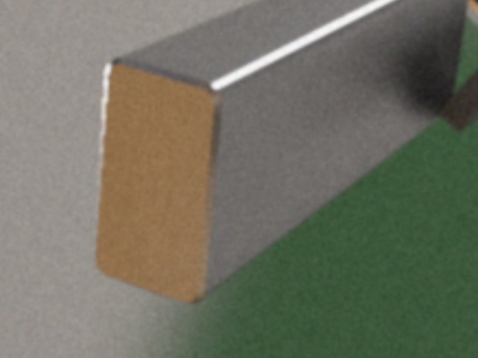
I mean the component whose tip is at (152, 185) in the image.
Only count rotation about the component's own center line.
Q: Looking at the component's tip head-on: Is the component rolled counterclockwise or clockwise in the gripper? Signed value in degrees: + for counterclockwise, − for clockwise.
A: 28
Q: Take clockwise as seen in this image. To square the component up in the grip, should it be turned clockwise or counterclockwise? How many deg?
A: 28 degrees clockwise
